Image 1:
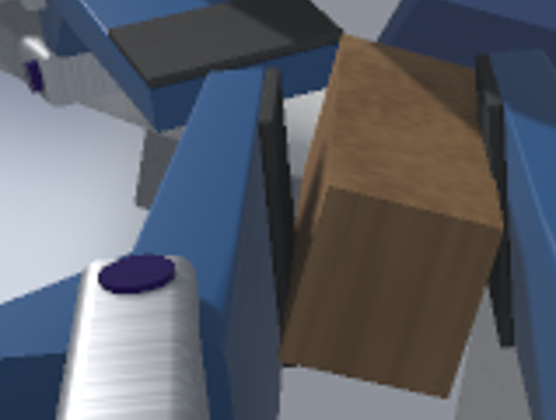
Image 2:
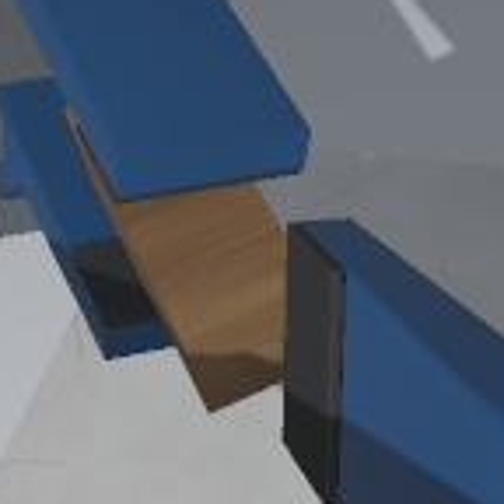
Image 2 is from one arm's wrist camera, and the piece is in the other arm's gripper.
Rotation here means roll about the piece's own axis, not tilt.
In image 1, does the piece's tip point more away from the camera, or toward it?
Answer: Away

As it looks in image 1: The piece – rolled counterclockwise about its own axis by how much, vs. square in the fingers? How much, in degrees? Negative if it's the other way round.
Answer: -20
